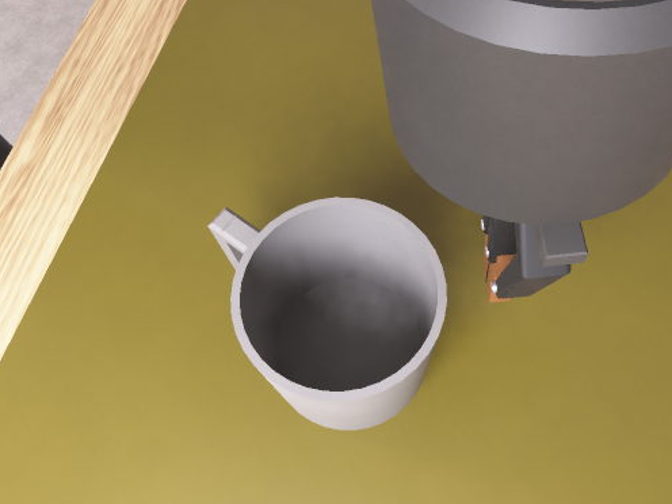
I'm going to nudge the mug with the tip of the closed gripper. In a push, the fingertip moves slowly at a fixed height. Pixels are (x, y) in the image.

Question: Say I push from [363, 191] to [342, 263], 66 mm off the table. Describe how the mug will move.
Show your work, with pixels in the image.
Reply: In the image, it goes mostly down.
The center of mass is at [336, 321]. Projected to the push's height, it's at [331, 301].
The push's line passes through the center of mass.
Pushing down, through the center of mass, slides it with almost no turn.
Answer: It slides along with almost no turn.
